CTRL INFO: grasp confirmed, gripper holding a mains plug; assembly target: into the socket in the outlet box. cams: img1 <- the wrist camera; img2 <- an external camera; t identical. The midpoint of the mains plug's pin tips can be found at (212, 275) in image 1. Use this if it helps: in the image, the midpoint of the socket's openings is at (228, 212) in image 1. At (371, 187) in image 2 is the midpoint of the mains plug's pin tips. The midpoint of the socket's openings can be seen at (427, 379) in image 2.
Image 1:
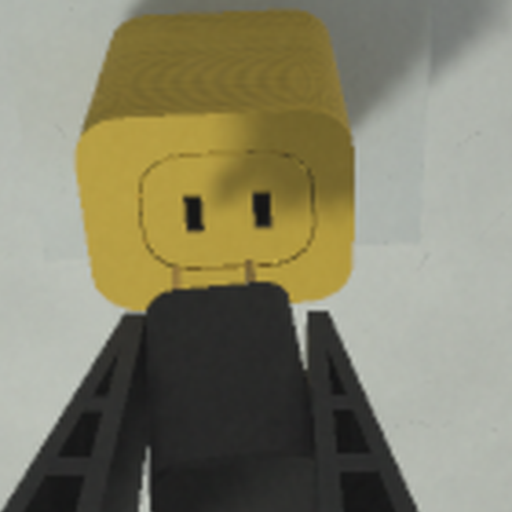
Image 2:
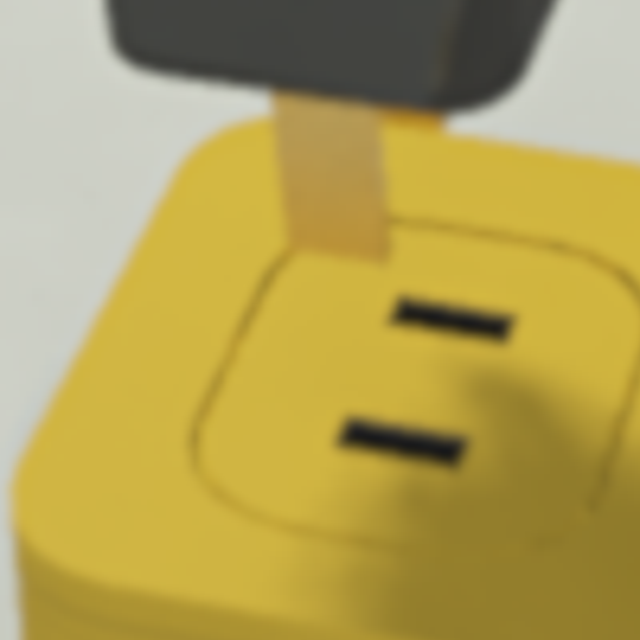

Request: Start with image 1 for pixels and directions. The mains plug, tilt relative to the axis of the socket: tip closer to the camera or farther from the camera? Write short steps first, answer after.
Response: If it were straight, the mains plug would be seen about 39° from end-on
It's seen about 42° from end-on
Its rear end leans 42 - 39 = 3° farther from the camera, so its tip points closer to the camera
=> closer

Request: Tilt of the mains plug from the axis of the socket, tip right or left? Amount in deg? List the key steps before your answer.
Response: Tip at (212, 275)
30 mm back along its center line: (227, 414)
If it were straight, that would be at (206, 408)
The difference has a component of 21.2 px right
At about 6.87 px/mm, that's 21.2 / 6.87 = 3.1 mm
Its rear end leans asin(3.1 / 30) = 6° that way, so its tip points left
=> left, 6°

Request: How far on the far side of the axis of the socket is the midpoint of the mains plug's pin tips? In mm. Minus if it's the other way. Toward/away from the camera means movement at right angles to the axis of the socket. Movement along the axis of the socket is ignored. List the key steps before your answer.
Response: Image 1: tip at (212, 275), socket at (228, 212)
Image 2: tip at (371, 187), socket at (427, 379)
Let g be the gap along the axis, d the offset away from image 1's camera, and s the offset to the right in image 1
s ≈ -2.4 mm
In image 1 it looks 11.0 mm out along the axis: 0.58 g + 0.82 d + 0.01 s = 11.0
In image 2 it looks -3.7 mm across the axis (right is positive): -0.95 d - 0.32 s = -3.7
Solving: g = 12.4 mm, d = 4.7 mm
=> 4.7

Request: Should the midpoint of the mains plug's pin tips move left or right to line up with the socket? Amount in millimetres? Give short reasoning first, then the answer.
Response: Tip at (212, 275), socket at (228, 212)
Gap along the axis ≈ 12.3 mm
Pushed straight in, it lands at (214, 232)
Its miss has a component of 12.9 px left
Scale that way ≈ 5.36 px/mm
Offset = 12.9 / 5.36 = 2.4 mm
=> right, 2.4 mm
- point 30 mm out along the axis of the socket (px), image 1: (225, 324)
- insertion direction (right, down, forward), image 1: [-0.05, -0.44, 0.89]
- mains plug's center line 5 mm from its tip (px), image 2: (364, 126)
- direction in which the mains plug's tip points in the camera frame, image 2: [0.07, 0.73, 0.68]
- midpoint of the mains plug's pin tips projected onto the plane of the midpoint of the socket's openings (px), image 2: (370, 340)

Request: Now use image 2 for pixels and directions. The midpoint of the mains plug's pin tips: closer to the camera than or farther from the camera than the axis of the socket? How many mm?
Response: farther, 3.9 mm
